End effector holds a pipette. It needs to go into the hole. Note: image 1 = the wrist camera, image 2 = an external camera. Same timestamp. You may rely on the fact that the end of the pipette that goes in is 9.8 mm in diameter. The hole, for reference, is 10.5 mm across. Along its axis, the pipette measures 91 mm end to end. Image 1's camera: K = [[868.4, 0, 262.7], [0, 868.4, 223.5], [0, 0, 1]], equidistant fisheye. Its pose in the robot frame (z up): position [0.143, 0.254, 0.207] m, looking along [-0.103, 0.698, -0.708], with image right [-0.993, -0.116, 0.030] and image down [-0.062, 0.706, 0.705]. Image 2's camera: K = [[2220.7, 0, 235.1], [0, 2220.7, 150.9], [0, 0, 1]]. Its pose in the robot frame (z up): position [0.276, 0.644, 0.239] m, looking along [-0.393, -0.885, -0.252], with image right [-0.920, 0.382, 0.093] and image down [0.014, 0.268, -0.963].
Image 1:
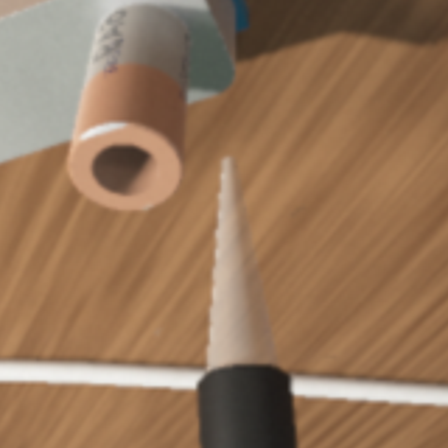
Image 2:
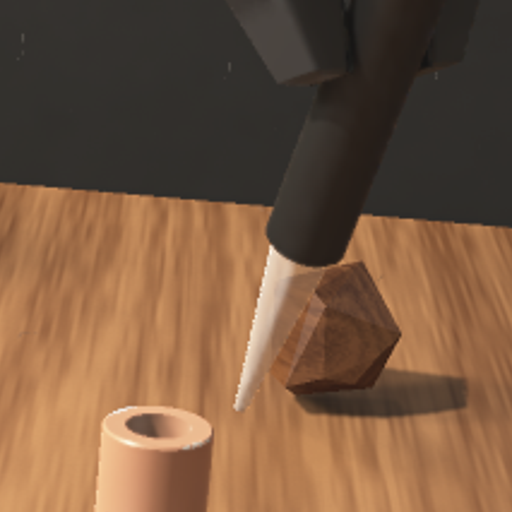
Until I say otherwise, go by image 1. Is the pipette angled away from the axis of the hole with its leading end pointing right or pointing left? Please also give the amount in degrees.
Left, 5 degrees
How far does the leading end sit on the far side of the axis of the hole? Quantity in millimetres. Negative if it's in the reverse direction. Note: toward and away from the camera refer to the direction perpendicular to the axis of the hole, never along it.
-3.8
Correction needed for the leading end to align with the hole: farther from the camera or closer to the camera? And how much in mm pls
Farther, 3.8 mm
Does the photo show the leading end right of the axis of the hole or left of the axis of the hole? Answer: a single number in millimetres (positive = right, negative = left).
+15.5
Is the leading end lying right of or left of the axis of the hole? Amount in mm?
Right, 15.5 mm
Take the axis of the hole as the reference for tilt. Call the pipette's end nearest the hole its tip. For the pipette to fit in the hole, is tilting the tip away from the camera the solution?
Yes
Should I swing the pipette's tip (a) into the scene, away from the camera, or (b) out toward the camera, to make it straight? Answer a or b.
a
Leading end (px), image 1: (229,160)
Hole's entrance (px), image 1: (125,170)
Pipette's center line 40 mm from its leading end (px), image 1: (247,426)
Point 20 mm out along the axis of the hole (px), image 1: (113,268)
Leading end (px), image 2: (240,408)
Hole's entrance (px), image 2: (158,425)
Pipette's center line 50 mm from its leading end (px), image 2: (338,155)
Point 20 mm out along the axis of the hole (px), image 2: (169,305)
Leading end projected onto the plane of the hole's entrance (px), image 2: (240,411)
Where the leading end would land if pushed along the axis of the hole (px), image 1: (229,157)
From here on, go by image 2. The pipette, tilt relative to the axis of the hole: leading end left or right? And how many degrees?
Left, 12 degrees
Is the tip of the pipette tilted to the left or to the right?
The tip is tilted to the left.
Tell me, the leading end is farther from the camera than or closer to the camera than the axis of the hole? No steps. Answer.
Farther
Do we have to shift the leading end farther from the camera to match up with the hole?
No
